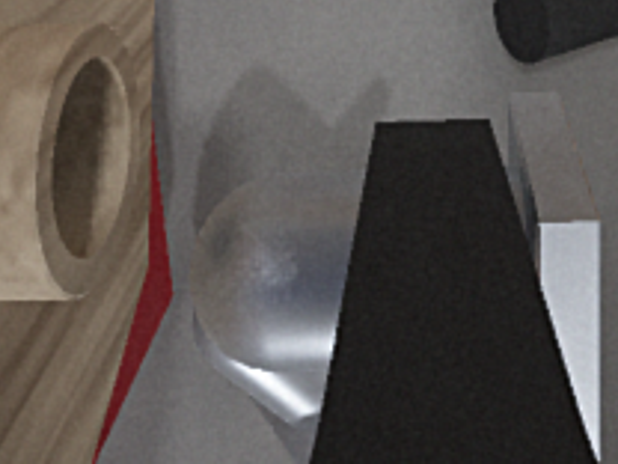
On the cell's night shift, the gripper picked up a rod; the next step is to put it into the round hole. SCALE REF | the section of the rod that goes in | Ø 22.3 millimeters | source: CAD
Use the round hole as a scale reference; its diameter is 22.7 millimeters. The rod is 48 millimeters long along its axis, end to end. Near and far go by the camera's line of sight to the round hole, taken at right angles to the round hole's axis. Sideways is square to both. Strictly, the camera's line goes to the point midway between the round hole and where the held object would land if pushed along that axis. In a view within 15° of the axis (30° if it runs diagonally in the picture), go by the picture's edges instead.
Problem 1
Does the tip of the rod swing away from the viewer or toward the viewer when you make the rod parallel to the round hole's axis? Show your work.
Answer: If it were straight, the rod would be seen about 73° from end-on
It's seen about 78° from end-on
Its back end leans 78 - 73 = 5° away from the viewer, so its tip points toward the viewer
Answer: Away
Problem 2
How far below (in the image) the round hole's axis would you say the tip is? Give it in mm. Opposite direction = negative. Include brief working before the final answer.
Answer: Tip at (193, 271), round hole at (94, 153)
Gap along the axis ≈ 9.3 mm
Pushed straight in, it lands at (121, 272)
Its miss has a component of 120.1 px toward the bottom of the picture
Scale that way ≈ 8.95 px/mm
Offset = 120.1 / 8.95 = 13.4 mm
Answer: 13.4
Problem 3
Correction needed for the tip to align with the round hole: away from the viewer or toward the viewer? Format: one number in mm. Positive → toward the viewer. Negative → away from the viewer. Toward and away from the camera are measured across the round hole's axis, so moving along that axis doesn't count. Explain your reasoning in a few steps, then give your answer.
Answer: Tip at (193, 271), round hole at (94, 153)
Gap along the axis ≈ 9.3 mm
Pushed straight in, it lands at (121, 272)
Its miss has a component of 38.1 px away from the viewer
Scale that way ≈ 3.13 px/mm
Offset = 38.1 / 3.13 = 12.2 mm
Answer: 12.2
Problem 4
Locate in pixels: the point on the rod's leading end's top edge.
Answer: (194, 251)
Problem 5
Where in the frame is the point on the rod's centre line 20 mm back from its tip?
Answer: (352, 266)
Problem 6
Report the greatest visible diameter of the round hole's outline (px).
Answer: 203 px
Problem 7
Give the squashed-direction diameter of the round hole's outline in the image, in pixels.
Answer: 76 px
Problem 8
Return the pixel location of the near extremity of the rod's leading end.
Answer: (189, 272)
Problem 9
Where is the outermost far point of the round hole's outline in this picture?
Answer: (128, 157)
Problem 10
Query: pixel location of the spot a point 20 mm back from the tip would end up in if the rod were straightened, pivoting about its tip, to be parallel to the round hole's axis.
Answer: (350, 268)
